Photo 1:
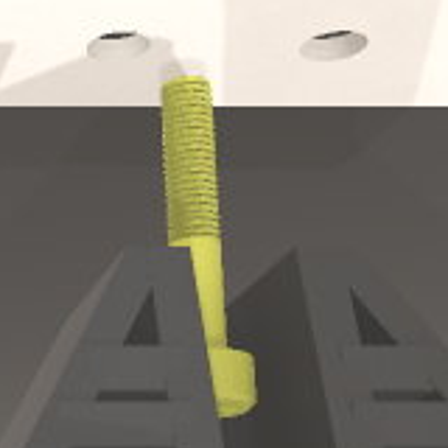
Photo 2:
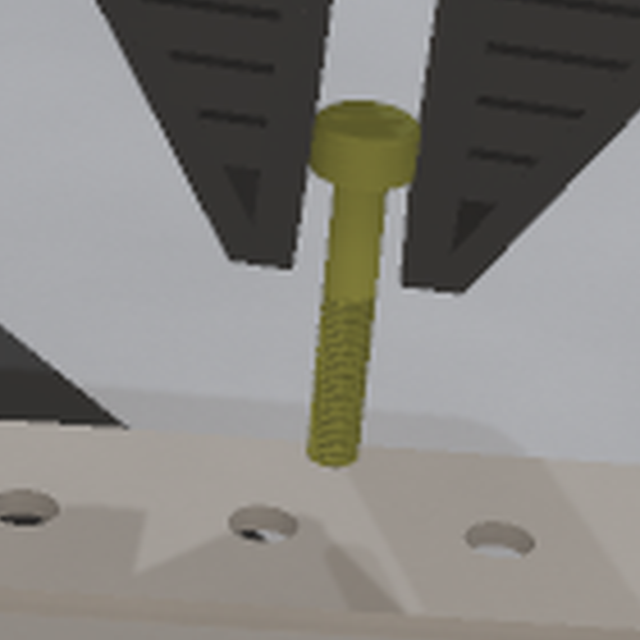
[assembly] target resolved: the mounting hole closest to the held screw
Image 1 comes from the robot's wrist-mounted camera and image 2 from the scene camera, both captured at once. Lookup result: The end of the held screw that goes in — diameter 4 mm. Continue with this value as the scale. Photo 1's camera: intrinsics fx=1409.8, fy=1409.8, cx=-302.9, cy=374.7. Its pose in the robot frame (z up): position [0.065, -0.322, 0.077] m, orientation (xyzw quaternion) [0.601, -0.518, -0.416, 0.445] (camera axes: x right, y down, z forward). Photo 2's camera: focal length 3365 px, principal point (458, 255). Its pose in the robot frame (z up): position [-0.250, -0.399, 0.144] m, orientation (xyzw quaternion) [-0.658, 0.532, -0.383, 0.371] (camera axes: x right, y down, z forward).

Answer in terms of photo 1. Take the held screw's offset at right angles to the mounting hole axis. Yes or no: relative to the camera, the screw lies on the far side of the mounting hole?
No
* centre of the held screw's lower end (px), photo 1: (185, 85)
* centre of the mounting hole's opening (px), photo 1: (118, 46)
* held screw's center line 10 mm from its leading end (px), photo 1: (191, 200)
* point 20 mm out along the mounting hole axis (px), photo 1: (127, 271)
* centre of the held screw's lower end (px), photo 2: (332, 455)
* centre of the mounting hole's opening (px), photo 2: (263, 523)
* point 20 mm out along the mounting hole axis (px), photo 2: (286, 280)
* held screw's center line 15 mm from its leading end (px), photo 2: (351, 273)
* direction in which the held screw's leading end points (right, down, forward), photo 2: [-0.11, 0.90, 0.43]
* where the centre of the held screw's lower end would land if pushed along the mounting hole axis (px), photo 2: (326, 511)
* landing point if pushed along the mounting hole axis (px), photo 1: (182, 32)
